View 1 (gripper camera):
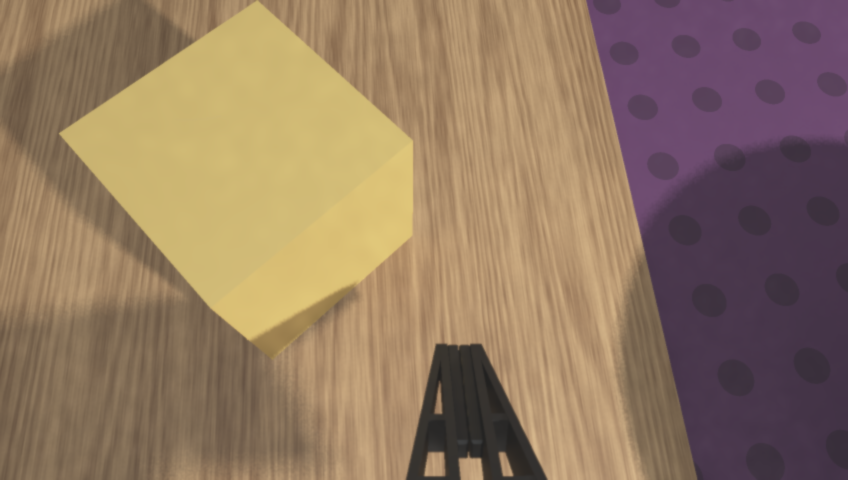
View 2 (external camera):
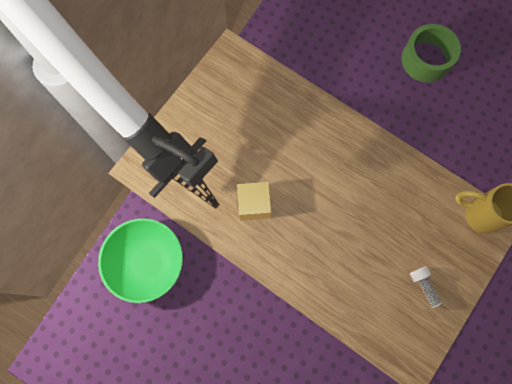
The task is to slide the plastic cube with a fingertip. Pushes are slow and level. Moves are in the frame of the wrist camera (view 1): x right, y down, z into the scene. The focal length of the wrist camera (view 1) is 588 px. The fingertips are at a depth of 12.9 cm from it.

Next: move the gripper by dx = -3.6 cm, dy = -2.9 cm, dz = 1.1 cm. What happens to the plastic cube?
It slides along with almost no turn.

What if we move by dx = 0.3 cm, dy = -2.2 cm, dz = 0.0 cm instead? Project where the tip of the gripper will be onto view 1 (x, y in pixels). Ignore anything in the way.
(472, 252)

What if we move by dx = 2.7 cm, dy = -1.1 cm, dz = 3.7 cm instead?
(546, 288)

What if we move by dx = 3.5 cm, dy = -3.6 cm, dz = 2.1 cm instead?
(589, 196)

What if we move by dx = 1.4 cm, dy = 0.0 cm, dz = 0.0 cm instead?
(524, 351)

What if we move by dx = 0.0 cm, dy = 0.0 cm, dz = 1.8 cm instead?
(454, 337)

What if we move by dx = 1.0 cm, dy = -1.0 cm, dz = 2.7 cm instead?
(490, 292)
